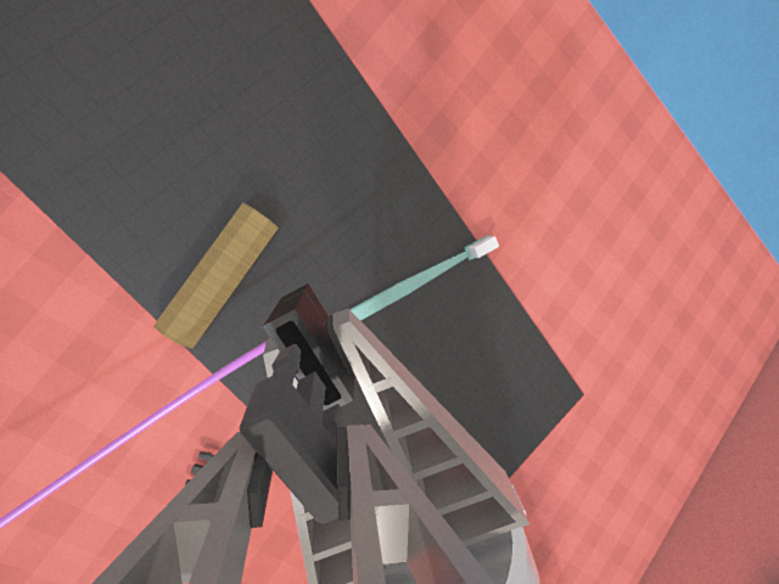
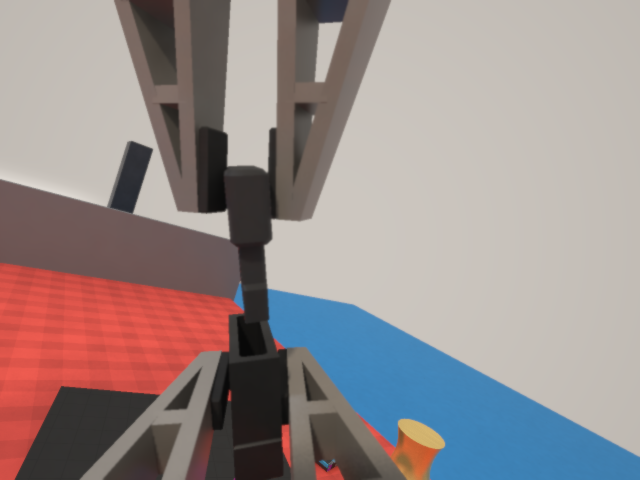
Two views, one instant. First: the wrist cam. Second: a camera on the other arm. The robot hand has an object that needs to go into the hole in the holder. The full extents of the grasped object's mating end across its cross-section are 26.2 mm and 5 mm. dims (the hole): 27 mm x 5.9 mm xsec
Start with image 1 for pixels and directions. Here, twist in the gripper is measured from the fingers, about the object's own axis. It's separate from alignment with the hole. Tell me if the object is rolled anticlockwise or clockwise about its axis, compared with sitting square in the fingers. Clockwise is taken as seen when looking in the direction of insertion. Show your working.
Across its leading end, its midline runs from (303, 386) to (320, 378)
Square in the fingers, that would run from (302, 382) to (321, 382)
So it's rolled about 30° anticlockwise
Answer: Anticlockwise
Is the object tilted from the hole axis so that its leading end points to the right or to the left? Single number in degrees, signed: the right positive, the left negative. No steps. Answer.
-3
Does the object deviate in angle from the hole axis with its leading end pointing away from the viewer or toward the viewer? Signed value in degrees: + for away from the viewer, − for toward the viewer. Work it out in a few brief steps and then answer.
Leading end at (312, 382)
30 mm back along its center line: (297, 471)
If it were straight, that would be at (293, 457)
The difference has a component of 14.2 px away from the viewer
At about 4.43 px/mm, that's 14.2 / 4.43 = 3.2 mm
Its tail end leans asin(3.2 / 30) = 6° that way, so its leading end points toward the viewer
Answer: -6
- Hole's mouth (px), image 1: (309, 364)
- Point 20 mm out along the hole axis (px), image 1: (298, 402)
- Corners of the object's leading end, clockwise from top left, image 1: (278, 352), (295, 343), (343, 410), (327, 418)
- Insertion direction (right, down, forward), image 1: [-0.05, -0.28, 0.96]
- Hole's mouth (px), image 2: (250, 332)
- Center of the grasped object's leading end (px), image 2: (253, 300)
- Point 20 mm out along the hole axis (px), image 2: (246, 251)
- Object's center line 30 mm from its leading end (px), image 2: (243, 171)
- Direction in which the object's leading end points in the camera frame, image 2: [0.03, 0.97, 0.24]
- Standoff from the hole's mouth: 8.4 mm
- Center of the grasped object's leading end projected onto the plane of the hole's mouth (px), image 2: (254, 334)
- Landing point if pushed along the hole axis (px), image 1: (315, 367)
